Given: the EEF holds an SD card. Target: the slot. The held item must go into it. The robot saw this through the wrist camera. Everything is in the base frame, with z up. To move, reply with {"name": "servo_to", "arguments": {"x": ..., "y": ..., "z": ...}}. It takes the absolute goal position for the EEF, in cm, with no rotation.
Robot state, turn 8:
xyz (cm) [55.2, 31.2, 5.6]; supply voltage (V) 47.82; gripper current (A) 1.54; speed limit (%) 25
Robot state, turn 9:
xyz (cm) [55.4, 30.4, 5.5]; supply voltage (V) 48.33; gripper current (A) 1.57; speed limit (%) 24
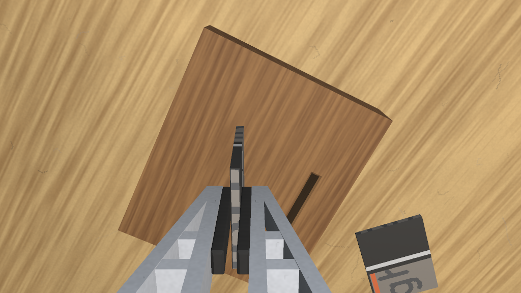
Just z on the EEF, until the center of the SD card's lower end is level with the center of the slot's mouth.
{"name": "servo_to", "arguments": {"x": 55.4, "y": 30.4, "z": 4.9}}

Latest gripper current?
1.57 A

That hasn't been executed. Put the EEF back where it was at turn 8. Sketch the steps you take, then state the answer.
Now at [55.4, 30.4, 5.5]
Move by [-0.2, 0.8, 0.1]
x: 55.4 - 0.2 = 55.2
y: 30.4 + 0.8 = 31.2
z: 5.5 + 0.1 = 5.6
So: {"name": "servo_to", "arguments": {"x": 55.2, "y": 31.2, "z": 5.6}}
